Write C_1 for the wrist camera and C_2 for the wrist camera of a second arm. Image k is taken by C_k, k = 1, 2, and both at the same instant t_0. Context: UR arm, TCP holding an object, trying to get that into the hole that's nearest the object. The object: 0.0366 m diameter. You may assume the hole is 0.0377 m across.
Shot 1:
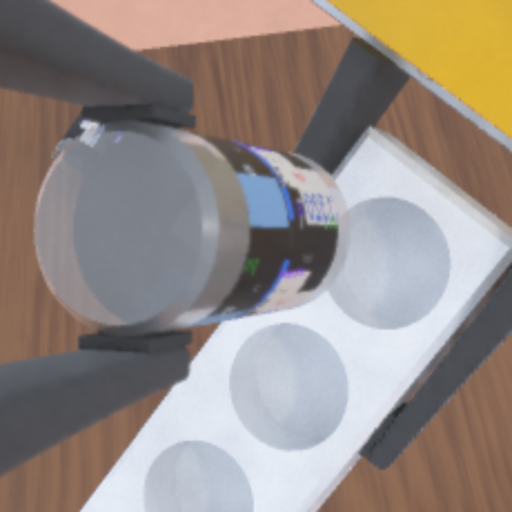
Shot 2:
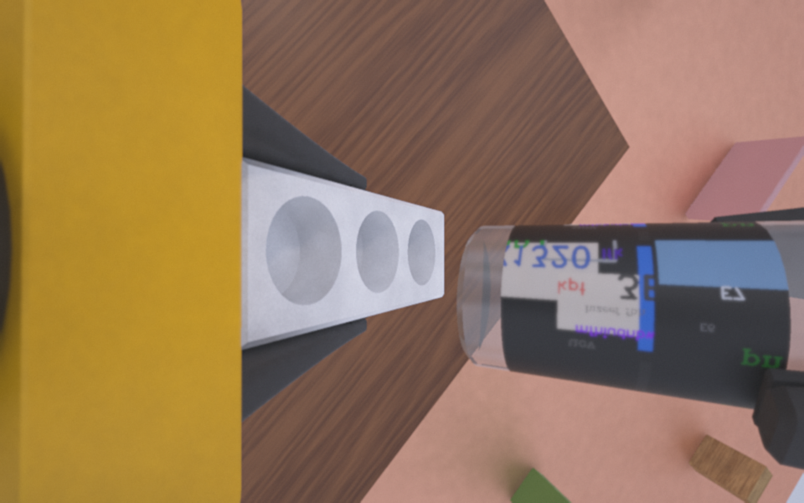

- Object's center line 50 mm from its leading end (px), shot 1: x=172, y=229

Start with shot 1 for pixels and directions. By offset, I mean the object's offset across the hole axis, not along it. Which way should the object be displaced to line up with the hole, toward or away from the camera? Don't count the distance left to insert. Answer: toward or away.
toward

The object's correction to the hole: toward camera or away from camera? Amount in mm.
Toward camera, 8.4 mm.
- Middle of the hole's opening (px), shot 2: x=308, y=250
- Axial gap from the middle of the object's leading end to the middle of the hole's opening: 5.98 cm
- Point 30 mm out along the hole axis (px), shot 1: x=353, y=265

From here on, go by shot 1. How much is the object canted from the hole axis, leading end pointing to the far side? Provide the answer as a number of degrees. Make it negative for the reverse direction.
-2

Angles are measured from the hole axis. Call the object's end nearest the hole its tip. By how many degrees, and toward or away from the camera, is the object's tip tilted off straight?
2 degrees, toward the camera.
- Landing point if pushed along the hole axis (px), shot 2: x=306, y=286
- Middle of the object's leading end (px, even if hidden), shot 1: x=278, y=231
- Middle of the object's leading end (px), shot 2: x=476, y=294
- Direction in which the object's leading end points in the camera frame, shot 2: [-0.89, -0.01, 0.45]
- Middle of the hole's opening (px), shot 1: x=384, y=263
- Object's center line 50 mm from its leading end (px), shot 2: x=712, y=310
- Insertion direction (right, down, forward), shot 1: [0.38, 0.02, 0.93]
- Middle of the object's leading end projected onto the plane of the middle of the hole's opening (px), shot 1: x=355, y=232
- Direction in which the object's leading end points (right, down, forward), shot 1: [0.40, 0.01, 0.91]

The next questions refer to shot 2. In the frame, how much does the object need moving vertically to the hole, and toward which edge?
12.3 mm, toward the top edge

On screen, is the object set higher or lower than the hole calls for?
lower
